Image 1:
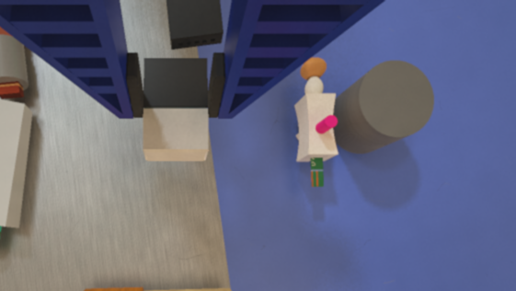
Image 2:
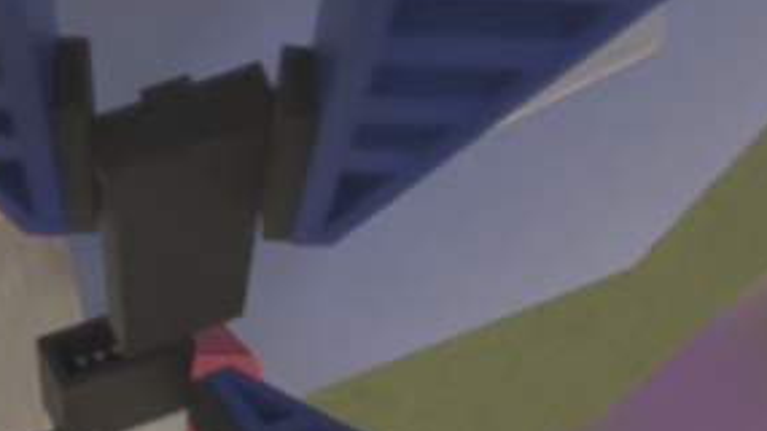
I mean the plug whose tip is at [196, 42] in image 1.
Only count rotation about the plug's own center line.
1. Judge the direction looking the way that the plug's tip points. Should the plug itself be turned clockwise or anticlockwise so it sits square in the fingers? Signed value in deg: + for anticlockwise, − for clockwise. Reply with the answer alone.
-24
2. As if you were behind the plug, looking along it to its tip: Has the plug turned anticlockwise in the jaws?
Yes
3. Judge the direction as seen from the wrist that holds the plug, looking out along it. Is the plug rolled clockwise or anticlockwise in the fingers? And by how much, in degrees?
Anticlockwise, 24°
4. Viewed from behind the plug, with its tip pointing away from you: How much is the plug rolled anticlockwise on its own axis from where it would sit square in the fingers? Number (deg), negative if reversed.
24
